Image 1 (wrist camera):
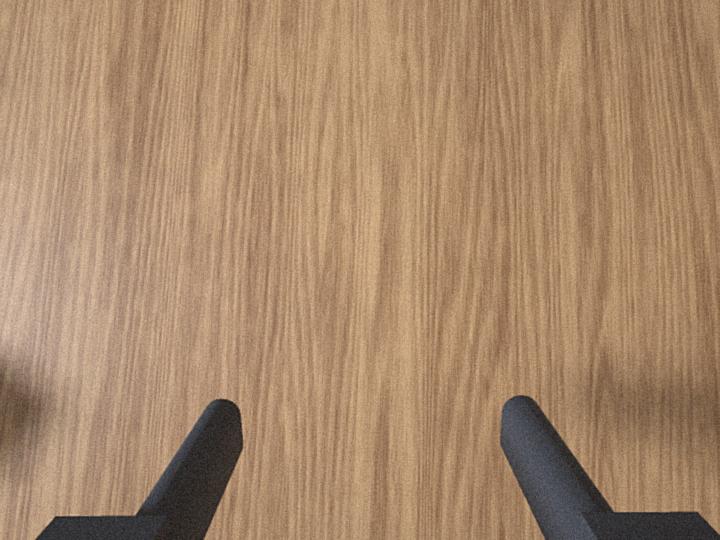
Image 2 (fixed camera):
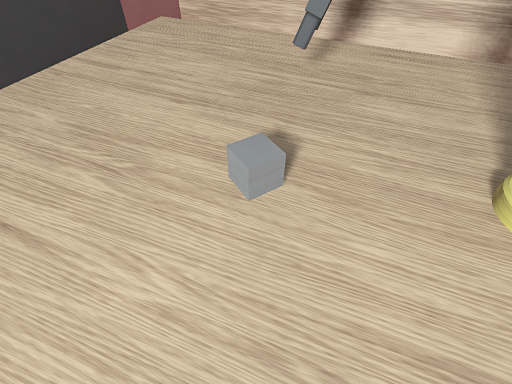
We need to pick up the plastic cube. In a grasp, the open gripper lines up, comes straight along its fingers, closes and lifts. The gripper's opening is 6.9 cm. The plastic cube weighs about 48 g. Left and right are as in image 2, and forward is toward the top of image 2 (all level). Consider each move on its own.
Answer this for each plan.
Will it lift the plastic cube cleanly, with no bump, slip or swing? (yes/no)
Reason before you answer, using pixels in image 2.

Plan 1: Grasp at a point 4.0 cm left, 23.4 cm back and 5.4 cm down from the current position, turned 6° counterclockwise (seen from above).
Open fingertips: [277, 220] and [289, 166]
Their height above the table: 0.9 cm
Way in: clear.
The fingers overlap it by 1.6 cm from their tips.
They only catch its edge, so the first finger pushes it aside.
Answer: no

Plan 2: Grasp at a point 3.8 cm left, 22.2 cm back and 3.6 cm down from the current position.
Open fingertips: [276, 193] and [296, 144]
Their height above the table: 2.7 cm
Way in: clear.
The fingers overlap it by 0.9 cm from their tips.
They meet a corner or a slope.
That's too steep for friction to hold.
Answer: no

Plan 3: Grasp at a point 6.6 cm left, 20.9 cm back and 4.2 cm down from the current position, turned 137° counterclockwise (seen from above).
Open fingertips: [220, 173] and [287, 151]
Their height above the table: 2.1 cm
Way in: clear.
The fingers overlap it by 2.1 cm from their tips.
Width at the pads: 3.7 cm
Once gripped, the pads press on it head-on.
Weight: about 48 g
Center of mass: [255, 166]
The pads can hold that.
Answer: yes
